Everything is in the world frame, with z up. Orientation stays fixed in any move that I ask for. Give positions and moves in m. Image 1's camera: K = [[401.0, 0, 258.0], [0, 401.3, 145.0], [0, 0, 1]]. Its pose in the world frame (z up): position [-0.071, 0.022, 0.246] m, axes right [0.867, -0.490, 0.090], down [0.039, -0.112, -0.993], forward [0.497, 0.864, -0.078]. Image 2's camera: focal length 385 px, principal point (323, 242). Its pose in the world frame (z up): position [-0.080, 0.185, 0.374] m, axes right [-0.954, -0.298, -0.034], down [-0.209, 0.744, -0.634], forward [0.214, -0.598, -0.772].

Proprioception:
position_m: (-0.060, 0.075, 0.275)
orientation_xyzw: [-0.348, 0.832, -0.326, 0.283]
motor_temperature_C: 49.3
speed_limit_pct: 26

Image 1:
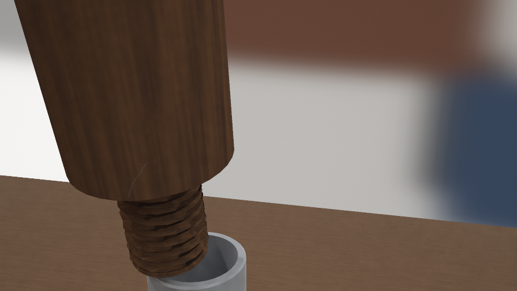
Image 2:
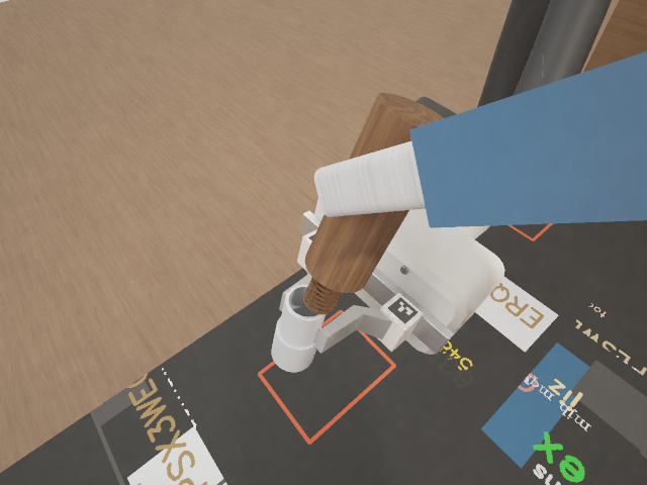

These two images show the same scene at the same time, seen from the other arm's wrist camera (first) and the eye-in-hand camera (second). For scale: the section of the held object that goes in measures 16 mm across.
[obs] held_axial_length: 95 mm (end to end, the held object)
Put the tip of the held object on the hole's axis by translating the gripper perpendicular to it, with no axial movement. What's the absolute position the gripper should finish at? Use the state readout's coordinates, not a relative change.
(-0.055, 0.075, 0.276)
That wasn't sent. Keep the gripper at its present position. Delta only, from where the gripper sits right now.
(0.000, 0.000, 0.000)
